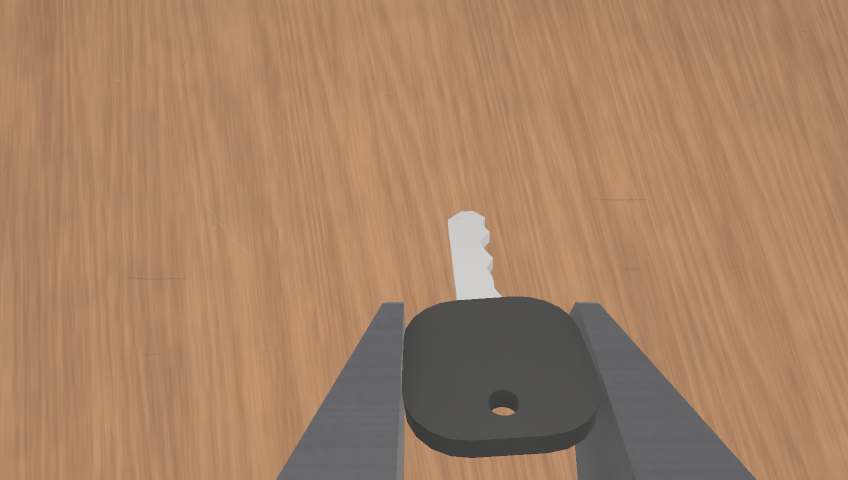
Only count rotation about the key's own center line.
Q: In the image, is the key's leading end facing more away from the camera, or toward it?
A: away

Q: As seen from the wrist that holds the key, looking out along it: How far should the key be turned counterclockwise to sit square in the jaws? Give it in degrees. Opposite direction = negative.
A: -4

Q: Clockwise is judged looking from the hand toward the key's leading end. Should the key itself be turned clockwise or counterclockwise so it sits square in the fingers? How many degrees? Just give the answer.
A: 4 degrees clockwise
